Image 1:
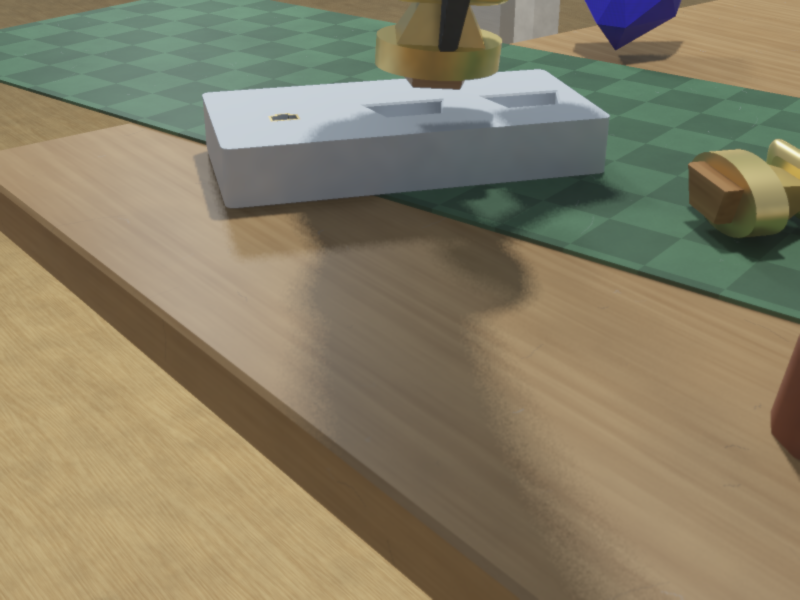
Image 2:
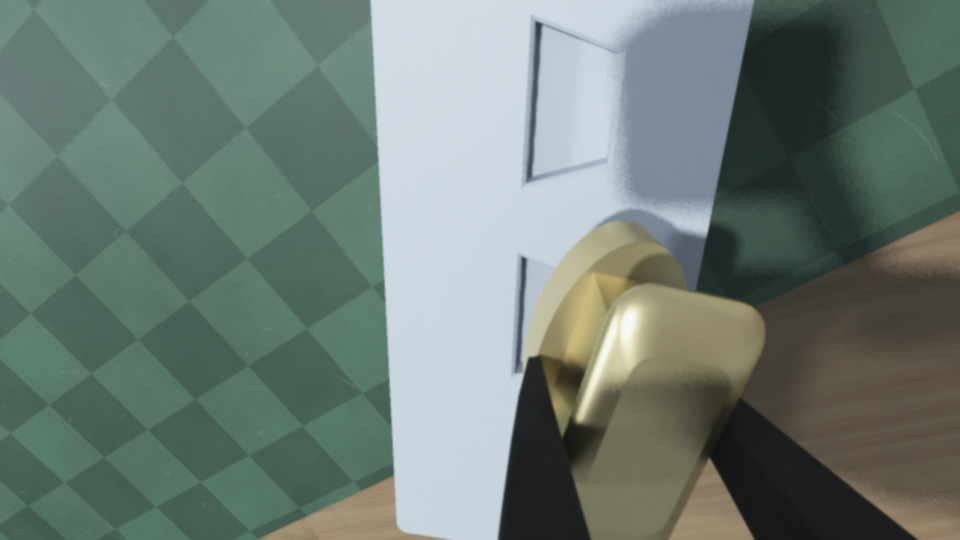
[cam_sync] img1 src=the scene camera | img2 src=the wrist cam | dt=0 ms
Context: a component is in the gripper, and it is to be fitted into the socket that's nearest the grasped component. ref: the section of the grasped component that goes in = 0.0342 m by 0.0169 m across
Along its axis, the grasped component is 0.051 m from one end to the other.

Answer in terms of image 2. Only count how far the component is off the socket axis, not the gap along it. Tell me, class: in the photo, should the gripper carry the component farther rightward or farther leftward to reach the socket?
It should carry it farther leftward.

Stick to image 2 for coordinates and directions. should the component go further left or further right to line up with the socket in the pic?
further left

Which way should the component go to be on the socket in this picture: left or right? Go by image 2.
left

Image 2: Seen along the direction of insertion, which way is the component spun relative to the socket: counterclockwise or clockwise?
It's spun clockwise.

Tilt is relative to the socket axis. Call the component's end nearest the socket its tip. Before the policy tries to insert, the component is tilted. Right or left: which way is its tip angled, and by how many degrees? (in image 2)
Left, 11.3 degrees

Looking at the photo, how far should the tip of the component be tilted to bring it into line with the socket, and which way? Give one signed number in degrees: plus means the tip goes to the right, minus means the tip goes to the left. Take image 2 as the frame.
11.3°

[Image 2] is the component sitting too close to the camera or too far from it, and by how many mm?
too close to the camera, 10.1 mm

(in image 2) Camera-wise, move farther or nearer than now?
Farther
